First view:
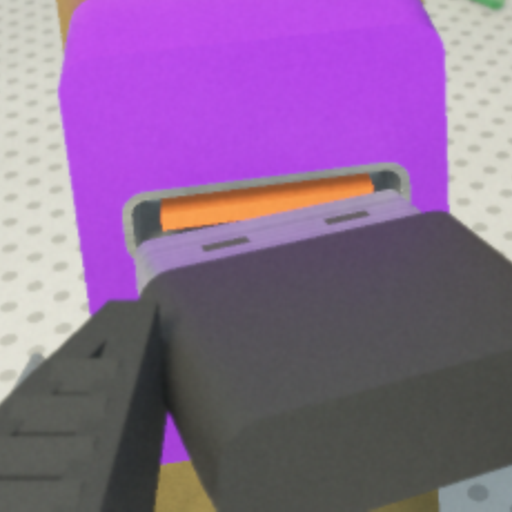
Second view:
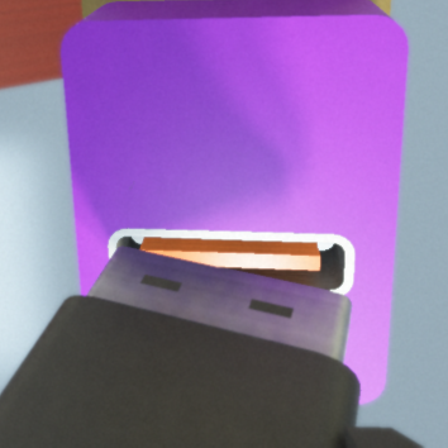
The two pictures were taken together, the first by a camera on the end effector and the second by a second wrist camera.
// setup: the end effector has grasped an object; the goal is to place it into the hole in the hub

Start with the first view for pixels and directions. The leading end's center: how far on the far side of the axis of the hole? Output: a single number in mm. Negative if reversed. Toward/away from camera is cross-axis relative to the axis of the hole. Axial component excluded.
0
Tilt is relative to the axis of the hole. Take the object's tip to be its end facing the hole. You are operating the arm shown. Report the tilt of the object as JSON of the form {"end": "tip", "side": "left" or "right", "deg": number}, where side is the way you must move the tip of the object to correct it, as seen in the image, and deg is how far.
{"end": "tip", "side": "right", "deg": 14}
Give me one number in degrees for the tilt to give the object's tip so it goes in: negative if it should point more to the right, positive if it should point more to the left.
-14°
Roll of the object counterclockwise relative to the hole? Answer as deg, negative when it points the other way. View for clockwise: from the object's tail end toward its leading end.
-2
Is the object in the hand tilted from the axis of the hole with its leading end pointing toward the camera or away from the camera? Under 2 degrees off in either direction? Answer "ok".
Away
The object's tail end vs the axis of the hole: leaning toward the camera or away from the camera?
Toward
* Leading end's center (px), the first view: (274, 243)
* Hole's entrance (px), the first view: (269, 212)
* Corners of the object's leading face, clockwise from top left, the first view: (132, 242), (399, 186), (403, 244), (138, 305)
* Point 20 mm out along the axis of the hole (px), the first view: (285, 316)
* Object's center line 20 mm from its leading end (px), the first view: (334, 316)
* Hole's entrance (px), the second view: (227, 262)
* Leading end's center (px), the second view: (226, 288)
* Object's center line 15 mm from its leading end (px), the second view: (192, 373)
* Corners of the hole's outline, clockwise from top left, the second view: (115, 235), (346, 242), (344, 291), (118, 281)
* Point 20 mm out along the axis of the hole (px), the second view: (222, 349)
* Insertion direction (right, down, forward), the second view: [0.15, -0.29, 0.94]
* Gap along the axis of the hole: 7 mm
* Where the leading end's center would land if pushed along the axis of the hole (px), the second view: (227, 263)
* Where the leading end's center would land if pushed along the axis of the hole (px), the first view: (269, 211)
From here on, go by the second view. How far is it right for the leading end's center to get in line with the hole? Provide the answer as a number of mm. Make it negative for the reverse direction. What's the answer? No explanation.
0
